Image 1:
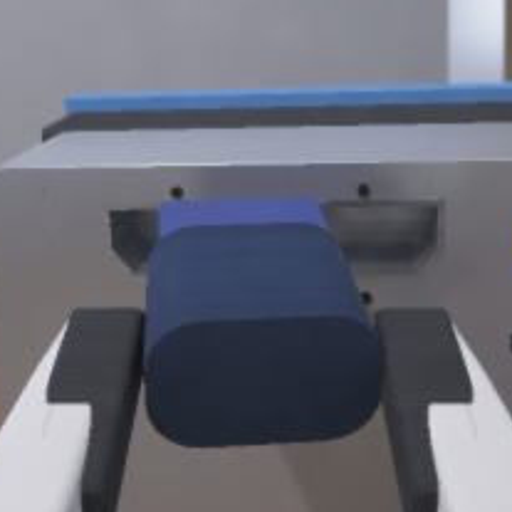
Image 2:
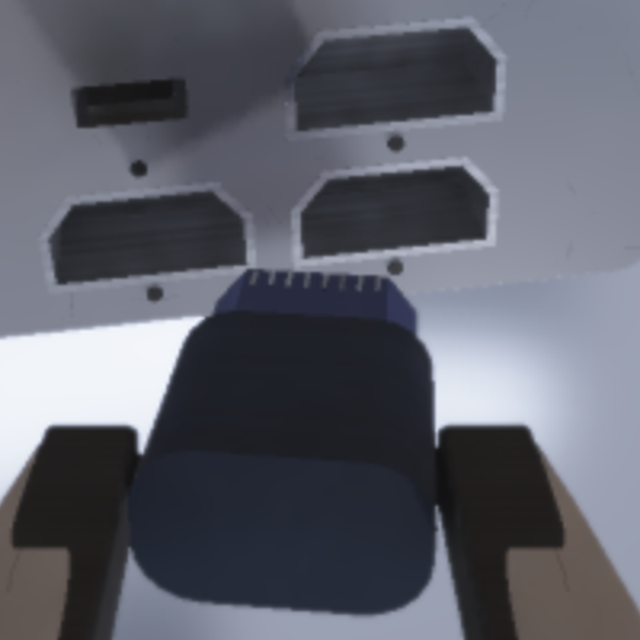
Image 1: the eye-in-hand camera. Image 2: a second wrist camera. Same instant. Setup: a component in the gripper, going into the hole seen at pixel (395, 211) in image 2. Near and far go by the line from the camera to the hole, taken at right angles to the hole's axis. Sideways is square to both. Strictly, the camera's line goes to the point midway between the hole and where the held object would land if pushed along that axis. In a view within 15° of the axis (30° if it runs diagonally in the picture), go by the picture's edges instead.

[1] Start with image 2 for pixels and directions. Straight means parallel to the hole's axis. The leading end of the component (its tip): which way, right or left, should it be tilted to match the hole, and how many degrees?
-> Left, 10°

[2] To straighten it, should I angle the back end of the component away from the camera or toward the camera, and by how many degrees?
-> Away from the camera, 12 degrees

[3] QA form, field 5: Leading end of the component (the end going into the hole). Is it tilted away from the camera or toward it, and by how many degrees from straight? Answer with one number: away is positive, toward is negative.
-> 12°

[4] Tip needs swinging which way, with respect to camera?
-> Toward the camera.

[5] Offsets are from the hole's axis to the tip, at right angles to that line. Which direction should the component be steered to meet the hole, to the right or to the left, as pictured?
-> It should be steered to the right.

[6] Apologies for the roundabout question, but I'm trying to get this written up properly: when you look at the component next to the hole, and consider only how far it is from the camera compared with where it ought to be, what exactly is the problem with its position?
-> It's too far from the camera

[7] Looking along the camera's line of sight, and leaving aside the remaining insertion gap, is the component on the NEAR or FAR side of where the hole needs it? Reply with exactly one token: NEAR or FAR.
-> FAR

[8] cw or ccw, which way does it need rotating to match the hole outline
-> ccw
